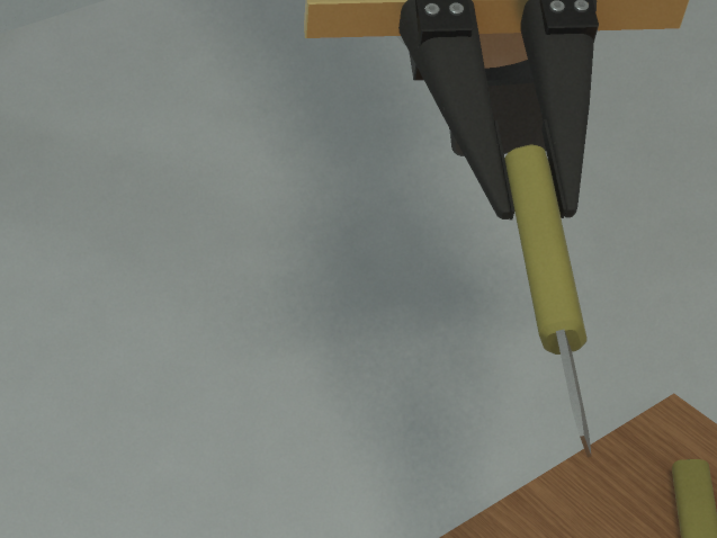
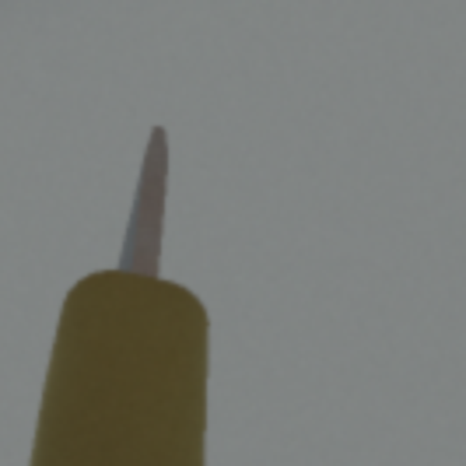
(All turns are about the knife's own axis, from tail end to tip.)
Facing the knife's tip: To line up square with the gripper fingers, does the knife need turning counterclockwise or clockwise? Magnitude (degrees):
19.8° clockwise
